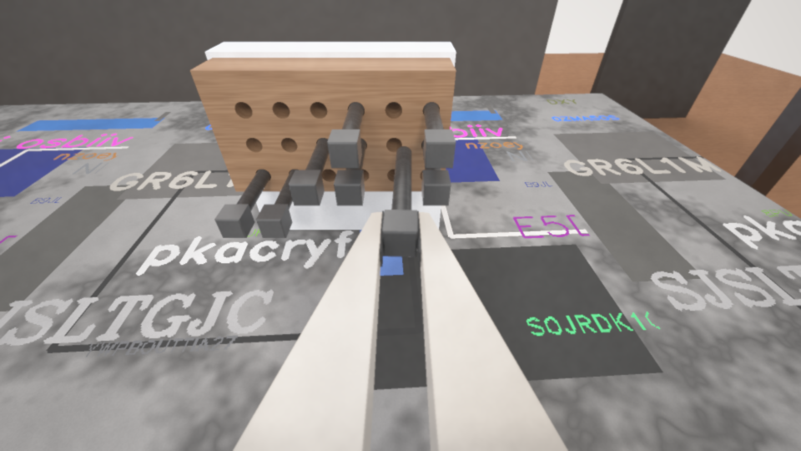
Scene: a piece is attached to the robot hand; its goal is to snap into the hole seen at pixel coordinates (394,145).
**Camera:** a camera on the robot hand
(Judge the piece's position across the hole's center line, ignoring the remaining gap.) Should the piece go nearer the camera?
No

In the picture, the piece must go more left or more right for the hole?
More left

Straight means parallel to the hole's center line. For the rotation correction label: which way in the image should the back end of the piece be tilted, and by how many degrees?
Right, 2°

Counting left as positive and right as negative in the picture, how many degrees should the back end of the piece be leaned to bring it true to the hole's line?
-2°

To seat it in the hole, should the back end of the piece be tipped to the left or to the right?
right
